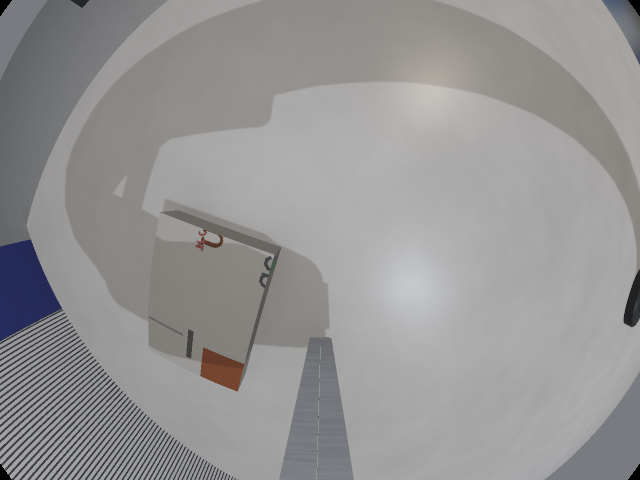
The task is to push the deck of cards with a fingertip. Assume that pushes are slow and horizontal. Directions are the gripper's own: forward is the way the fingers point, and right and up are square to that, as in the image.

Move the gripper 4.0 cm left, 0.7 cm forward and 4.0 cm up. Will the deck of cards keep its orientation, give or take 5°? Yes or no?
No

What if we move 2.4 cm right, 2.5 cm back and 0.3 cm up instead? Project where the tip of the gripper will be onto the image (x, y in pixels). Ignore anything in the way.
[369, 374]

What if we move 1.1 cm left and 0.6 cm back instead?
[300, 350]

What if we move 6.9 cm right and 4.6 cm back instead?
[465, 397]
